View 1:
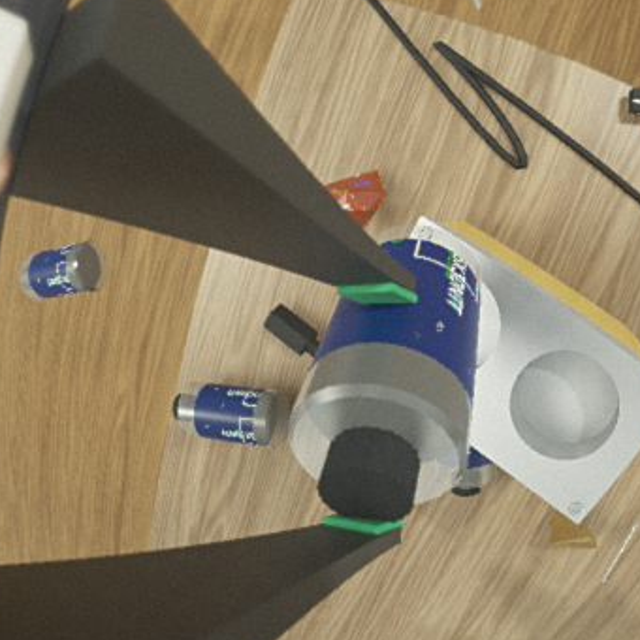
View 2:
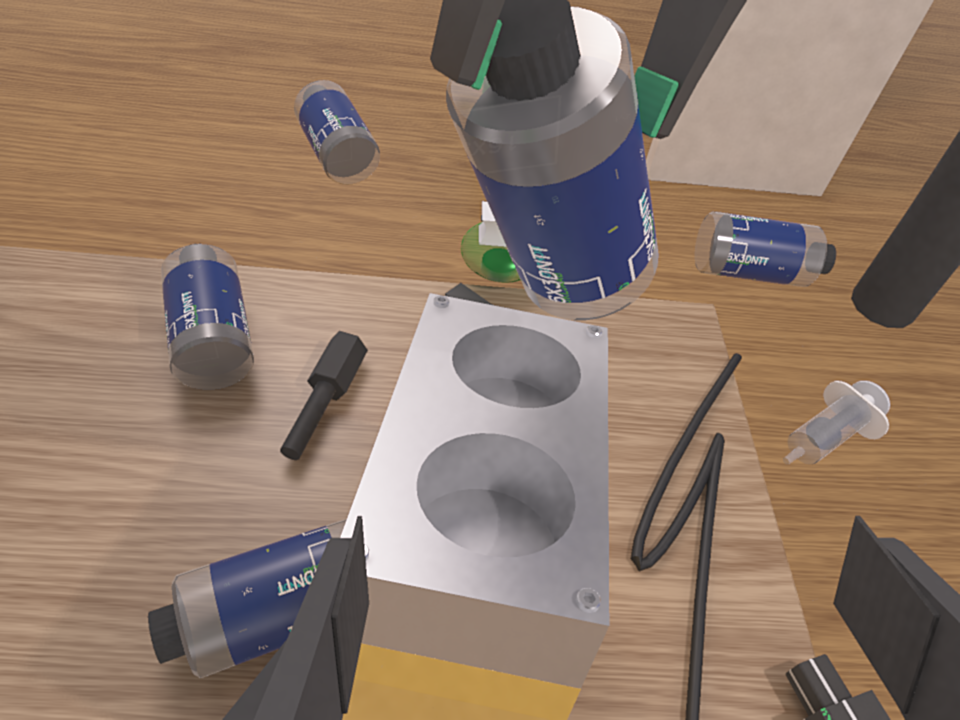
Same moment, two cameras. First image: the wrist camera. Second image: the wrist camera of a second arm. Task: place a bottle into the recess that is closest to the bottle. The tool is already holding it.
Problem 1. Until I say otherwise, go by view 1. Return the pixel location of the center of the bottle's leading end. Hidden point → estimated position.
x=417, y=279

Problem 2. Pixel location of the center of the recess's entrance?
x=446, y=323

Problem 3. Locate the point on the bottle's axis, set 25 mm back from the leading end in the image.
x=407, y=320

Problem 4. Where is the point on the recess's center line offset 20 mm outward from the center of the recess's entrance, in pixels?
x=431, y=327

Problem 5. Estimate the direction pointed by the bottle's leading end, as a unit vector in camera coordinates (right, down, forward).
[0.18, -0.66, 0.72]

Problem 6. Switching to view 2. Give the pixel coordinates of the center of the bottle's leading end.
x=588, y=264

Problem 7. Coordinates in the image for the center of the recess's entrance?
x=516, y=363

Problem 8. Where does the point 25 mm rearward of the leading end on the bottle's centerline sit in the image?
x=575, y=216

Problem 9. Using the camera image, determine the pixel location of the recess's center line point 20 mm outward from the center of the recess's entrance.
x=526, y=317

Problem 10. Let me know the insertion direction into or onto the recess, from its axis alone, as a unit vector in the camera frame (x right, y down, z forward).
[-0.14, 0.78, 0.61]

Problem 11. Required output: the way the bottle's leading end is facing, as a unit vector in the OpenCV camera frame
[0.29, 0.47, 0.84]

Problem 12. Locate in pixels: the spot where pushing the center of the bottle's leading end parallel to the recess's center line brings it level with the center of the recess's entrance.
x=563, y=357

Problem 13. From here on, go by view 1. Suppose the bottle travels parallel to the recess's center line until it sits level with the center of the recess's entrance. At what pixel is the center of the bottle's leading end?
x=449, y=278

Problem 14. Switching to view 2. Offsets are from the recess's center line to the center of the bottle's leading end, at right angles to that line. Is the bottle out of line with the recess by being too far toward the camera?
No

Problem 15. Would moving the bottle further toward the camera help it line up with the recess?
Yes

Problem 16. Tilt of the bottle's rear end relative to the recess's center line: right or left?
left

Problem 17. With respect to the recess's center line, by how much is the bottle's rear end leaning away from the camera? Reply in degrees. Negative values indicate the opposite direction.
-28

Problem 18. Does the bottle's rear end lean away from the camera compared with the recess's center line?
no

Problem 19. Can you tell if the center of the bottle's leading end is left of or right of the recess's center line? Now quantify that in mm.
15.8 mm right

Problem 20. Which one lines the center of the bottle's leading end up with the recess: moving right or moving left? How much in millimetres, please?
15.8 mm left

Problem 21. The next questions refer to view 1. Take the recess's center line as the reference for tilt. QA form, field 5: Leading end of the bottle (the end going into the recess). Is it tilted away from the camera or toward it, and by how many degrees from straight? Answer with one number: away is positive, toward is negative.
6°

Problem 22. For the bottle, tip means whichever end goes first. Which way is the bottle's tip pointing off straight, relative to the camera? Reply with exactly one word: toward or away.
away
